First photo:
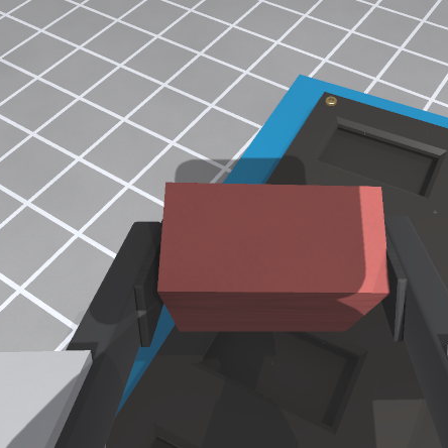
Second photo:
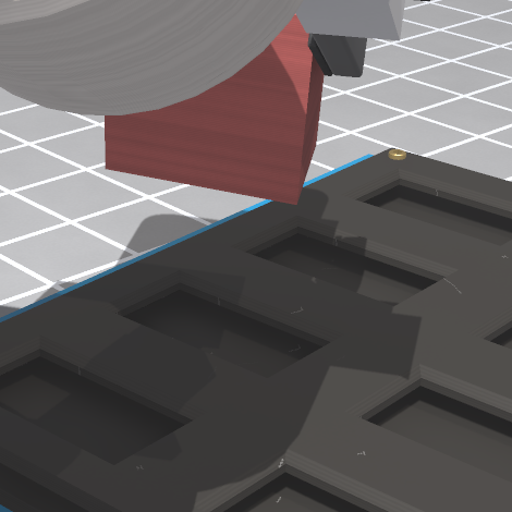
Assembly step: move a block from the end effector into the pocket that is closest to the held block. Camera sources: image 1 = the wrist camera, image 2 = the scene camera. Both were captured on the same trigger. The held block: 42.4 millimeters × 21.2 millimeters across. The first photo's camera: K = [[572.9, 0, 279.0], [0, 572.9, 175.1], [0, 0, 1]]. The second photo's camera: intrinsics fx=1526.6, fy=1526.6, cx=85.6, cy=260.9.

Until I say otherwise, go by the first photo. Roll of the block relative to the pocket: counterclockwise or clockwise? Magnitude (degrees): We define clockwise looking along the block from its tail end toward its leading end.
26.7° counterclockwise
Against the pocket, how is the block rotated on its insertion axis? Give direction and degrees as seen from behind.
Anticlockwise 26.7°
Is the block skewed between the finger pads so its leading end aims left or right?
left
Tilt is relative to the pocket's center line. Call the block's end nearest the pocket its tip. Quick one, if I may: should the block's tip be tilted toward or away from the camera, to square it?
Toward
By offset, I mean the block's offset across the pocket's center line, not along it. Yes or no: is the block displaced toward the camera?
No
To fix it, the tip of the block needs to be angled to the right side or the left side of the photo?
It needs to be angled to the right side.
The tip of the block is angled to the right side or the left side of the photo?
It is angled to the left side.
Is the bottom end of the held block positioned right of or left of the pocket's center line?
left
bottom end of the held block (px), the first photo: (263, 290)
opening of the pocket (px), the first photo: (279, 356)
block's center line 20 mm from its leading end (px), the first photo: (267, 271)
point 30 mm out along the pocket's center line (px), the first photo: (277, 311)
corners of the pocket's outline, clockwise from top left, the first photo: (234, 298), (360, 353), (331, 425), (197, 360)
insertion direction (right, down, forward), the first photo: [0.01, 0.65, 0.76]
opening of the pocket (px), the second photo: (220, 320)
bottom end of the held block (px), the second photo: (211, 157)
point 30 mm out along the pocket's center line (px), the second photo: (224, 199)
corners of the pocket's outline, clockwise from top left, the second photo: (112, 306), (180, 275), (332, 334), (265, 371)
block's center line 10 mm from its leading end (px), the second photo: (213, 120)
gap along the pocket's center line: 39 mm
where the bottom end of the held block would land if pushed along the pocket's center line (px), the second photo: (206, 315)
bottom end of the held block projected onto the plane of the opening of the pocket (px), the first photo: (267, 352)
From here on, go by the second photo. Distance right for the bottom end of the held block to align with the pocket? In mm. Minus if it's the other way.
3
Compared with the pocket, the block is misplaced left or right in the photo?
Left
